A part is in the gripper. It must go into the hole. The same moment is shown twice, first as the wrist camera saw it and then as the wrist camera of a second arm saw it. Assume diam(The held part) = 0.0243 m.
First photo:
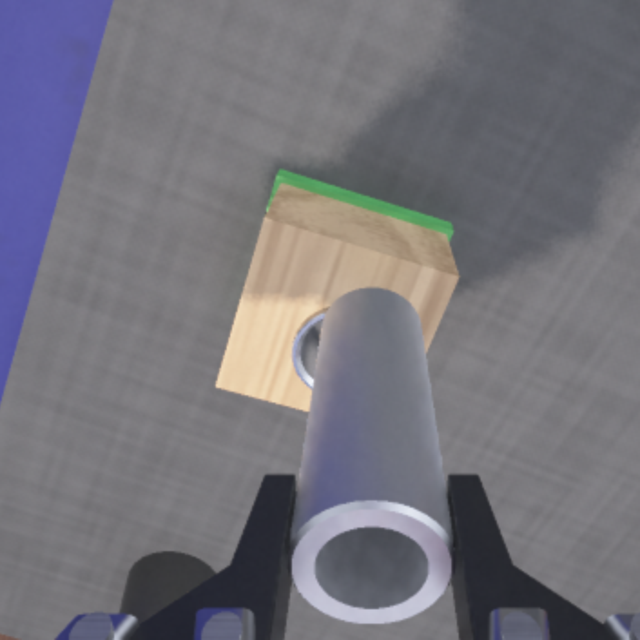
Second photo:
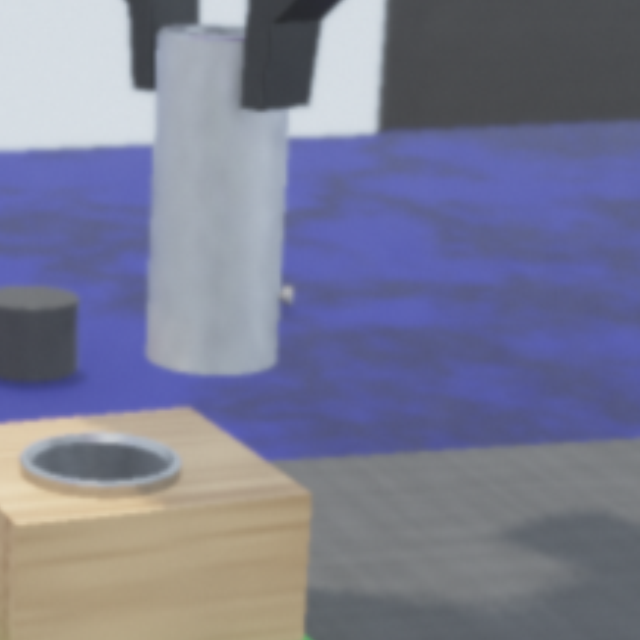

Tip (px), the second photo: (210,356)
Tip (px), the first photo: (371,331)
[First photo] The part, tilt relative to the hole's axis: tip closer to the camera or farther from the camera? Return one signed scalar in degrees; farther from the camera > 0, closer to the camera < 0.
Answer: 0
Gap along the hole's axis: 18.1 mm
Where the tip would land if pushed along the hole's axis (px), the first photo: (371,294)
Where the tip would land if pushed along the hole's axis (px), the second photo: (206,448)
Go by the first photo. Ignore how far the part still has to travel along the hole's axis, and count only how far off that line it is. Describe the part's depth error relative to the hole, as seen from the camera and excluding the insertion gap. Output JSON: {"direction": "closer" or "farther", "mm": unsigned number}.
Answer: {"direction": "closer", "mm": 20.5}
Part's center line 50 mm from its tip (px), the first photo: (371,504)
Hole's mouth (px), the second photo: (100,456)
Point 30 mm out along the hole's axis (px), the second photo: (104,302)
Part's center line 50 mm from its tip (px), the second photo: (222,91)
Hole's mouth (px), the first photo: (344,357)
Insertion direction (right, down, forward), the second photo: [-0.02, 0.96, 0.27]
